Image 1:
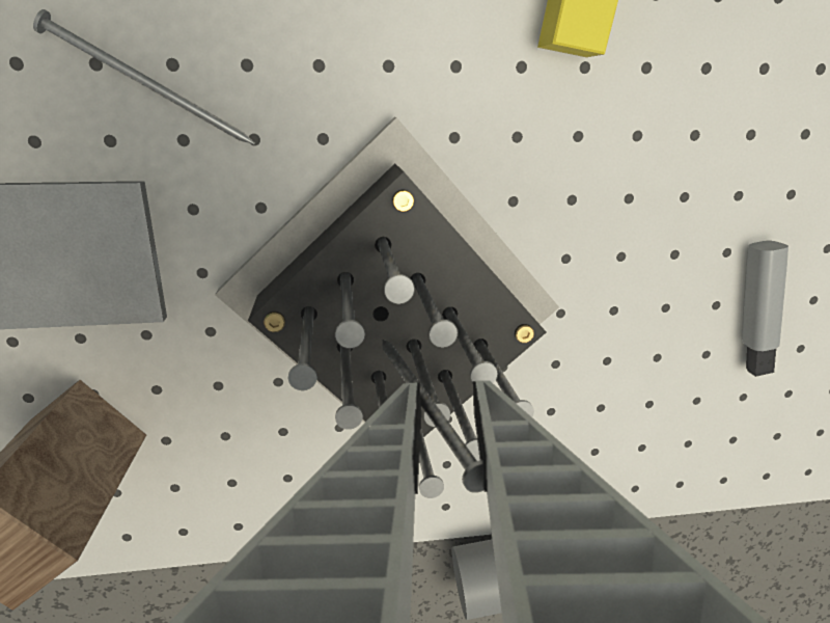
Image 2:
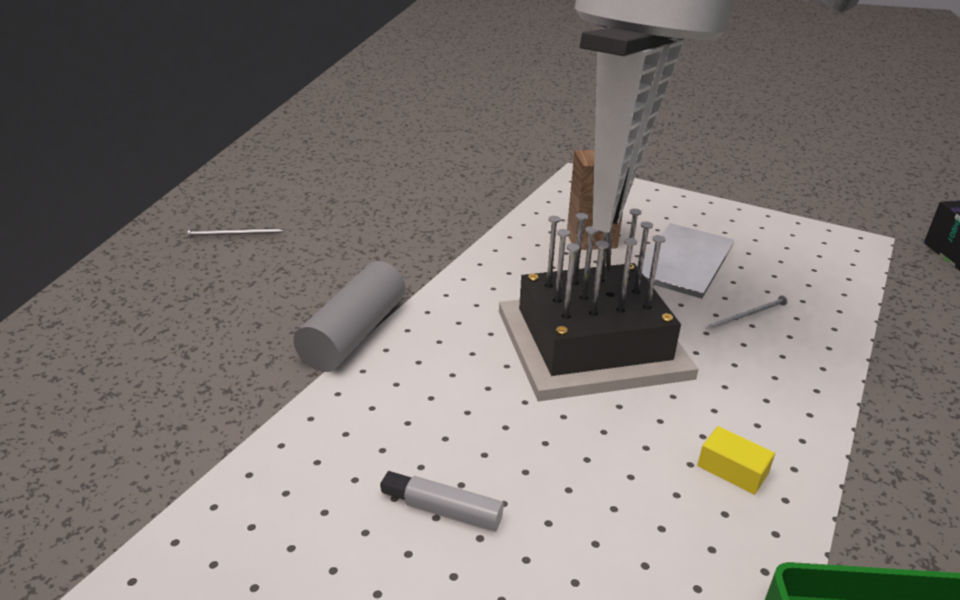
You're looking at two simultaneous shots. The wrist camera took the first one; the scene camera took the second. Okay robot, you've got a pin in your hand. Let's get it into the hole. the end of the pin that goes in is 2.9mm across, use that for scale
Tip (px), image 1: (382, 340)
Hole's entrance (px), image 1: (380, 314)
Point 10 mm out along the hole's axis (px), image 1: (383, 326)
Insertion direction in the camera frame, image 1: [-0.14, -0.36, 0.92]
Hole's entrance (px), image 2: (610, 294)
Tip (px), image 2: (608, 272)
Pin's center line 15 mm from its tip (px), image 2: (608, 250)
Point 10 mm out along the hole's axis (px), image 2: (612, 278)
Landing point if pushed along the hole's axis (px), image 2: (605, 292)
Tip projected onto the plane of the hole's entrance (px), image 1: (379, 323)
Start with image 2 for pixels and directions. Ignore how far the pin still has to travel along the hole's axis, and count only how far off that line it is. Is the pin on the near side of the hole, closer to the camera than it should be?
No
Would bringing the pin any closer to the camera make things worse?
No
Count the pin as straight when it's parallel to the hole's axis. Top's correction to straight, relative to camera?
11° away from the camera.
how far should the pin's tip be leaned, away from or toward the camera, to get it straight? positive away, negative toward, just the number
-11°
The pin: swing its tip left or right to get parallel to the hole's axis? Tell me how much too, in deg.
5° left
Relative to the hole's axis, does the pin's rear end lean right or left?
Left
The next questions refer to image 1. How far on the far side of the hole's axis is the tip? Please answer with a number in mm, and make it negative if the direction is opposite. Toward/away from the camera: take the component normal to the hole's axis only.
2.8
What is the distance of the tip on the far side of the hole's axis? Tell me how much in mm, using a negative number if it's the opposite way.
2.8
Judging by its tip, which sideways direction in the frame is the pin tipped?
Left
